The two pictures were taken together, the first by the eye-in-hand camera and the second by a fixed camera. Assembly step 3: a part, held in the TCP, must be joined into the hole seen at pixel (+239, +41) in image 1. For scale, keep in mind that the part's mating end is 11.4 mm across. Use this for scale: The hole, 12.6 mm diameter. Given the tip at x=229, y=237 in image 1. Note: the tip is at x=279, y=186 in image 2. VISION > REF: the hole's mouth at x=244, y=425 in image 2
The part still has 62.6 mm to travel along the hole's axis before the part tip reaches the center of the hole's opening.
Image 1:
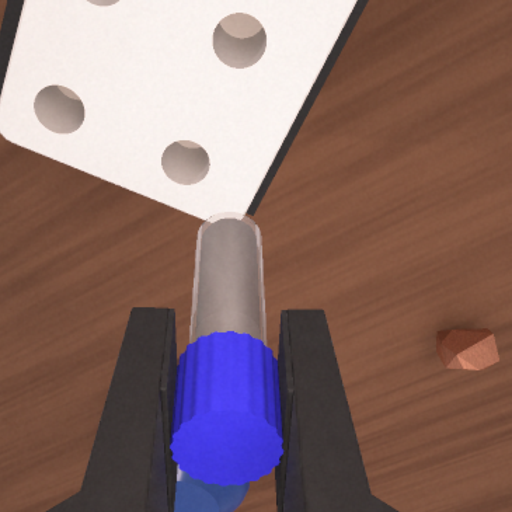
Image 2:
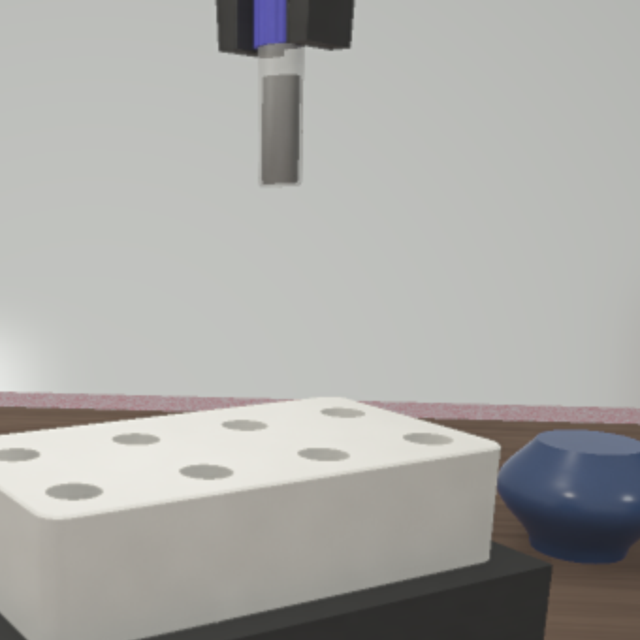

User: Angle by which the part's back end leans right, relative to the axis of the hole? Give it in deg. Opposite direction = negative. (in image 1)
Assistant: +2

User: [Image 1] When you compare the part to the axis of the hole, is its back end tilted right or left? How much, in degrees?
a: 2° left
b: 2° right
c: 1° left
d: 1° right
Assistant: b

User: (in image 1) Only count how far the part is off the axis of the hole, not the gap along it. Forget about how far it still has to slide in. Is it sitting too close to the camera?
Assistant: No

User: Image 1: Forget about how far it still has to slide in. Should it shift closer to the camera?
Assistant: Yes

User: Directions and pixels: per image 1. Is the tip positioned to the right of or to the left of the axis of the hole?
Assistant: right
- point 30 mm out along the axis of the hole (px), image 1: x=234, y=90
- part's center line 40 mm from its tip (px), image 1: x=227, y=394
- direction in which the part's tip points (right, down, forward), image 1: [0.01, -0.64, 0.77]
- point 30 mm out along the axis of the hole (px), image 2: x=248, y=314
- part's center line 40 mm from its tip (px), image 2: x=281, y=26
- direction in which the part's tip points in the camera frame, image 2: [0.03, 0.97, 0.24]
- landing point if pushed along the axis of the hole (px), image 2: x=269, y=416
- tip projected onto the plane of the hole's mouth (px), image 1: x=240, y=99

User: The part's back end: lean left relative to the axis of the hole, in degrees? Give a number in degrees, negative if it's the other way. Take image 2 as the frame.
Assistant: +2

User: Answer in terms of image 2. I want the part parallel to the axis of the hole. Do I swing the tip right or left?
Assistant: left
